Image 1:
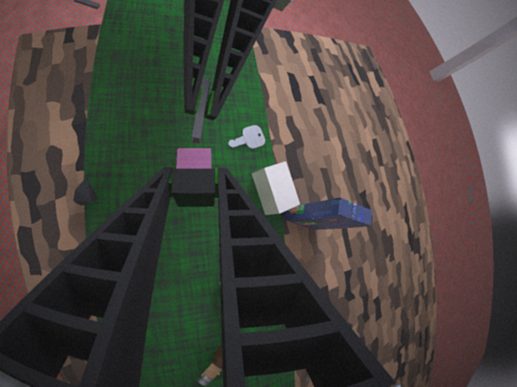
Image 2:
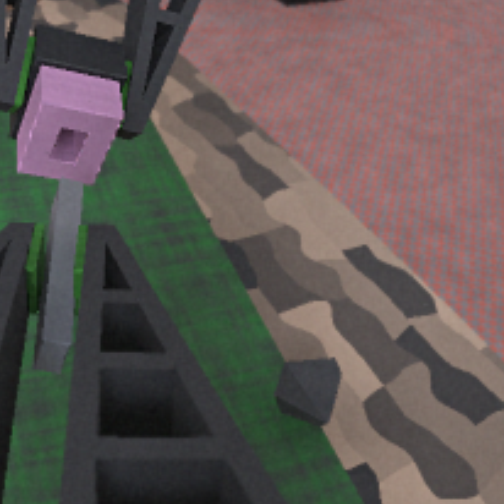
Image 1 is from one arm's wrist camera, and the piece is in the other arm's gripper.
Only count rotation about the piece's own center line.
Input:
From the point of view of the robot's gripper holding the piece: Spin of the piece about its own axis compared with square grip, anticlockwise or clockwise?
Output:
clockwise
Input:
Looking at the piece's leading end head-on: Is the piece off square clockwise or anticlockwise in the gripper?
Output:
anticlockwise
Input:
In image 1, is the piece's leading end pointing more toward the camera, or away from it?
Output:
toward
